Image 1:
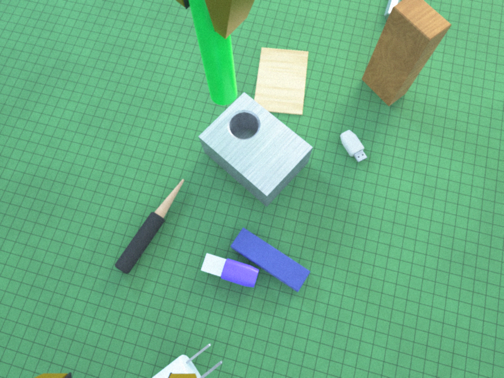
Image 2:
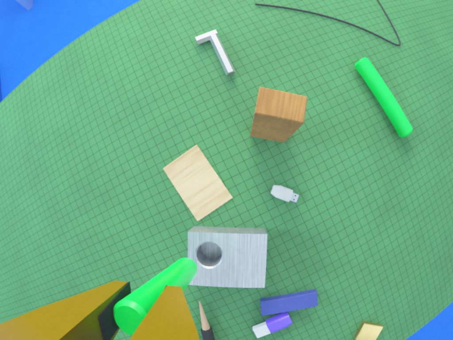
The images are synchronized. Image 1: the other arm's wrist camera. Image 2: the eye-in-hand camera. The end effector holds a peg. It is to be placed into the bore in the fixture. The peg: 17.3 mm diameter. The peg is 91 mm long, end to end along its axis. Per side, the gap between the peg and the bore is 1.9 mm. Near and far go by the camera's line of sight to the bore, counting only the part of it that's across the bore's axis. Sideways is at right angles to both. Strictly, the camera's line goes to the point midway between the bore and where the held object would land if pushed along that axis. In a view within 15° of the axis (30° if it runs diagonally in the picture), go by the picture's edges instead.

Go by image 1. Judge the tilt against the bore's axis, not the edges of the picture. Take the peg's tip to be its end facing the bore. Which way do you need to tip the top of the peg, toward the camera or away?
toward
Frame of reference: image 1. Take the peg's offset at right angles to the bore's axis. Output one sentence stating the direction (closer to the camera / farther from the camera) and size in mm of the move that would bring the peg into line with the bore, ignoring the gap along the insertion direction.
Move it 8.1 mm closer to the camera.
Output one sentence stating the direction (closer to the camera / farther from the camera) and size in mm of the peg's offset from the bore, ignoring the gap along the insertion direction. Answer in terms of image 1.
The peg is 8.1 mm farther from the camera.
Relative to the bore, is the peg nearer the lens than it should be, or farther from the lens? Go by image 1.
Farther
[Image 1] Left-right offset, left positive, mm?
10.3 mm
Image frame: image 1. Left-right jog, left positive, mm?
-10.3 mm
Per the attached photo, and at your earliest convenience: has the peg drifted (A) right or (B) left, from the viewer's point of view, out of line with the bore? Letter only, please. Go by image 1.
B
